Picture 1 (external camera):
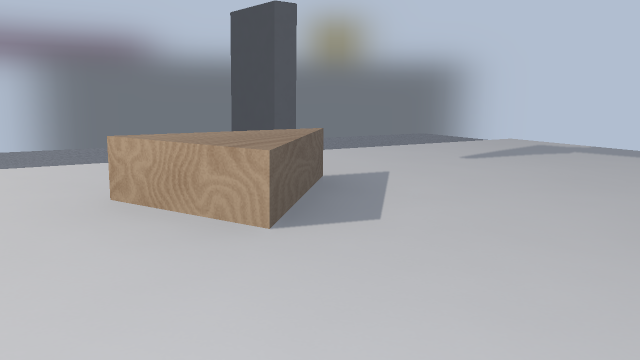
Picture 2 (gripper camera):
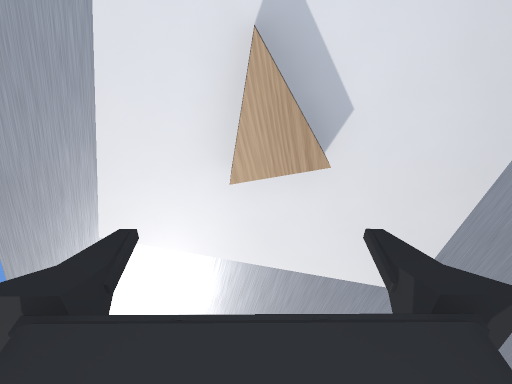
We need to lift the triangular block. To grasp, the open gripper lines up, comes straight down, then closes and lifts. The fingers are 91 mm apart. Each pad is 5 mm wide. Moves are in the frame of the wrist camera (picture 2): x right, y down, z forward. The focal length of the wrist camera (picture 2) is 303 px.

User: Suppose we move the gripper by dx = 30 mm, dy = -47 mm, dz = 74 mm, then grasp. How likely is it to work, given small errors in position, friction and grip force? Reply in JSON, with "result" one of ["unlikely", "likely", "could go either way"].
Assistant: {"result": "could go either way"}

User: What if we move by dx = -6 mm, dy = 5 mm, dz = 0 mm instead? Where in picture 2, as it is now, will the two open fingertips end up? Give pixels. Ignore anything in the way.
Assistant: (124, 246) and (349, 246)

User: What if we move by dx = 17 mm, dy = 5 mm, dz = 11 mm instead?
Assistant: (188, 240) and (394, 239)
